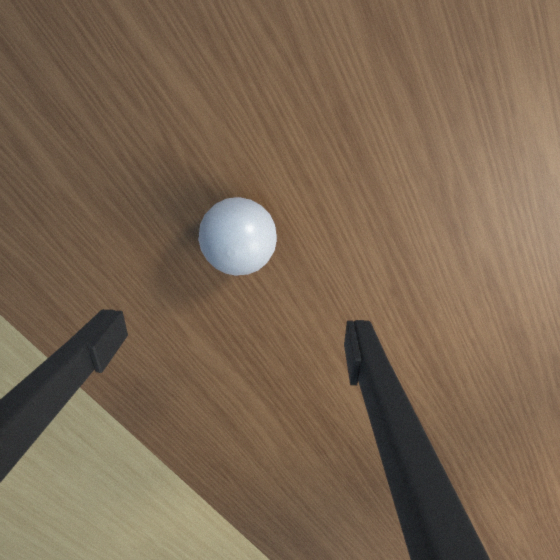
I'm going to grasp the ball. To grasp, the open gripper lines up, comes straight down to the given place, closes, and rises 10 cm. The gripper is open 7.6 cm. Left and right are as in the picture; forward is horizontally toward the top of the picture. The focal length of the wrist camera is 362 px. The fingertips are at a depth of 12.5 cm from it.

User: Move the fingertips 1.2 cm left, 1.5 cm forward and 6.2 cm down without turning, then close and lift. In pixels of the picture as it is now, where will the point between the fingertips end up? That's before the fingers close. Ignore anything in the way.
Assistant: [230, 224]

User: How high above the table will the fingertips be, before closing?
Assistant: 1.3 cm

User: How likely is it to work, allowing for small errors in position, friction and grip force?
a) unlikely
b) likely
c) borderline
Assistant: b
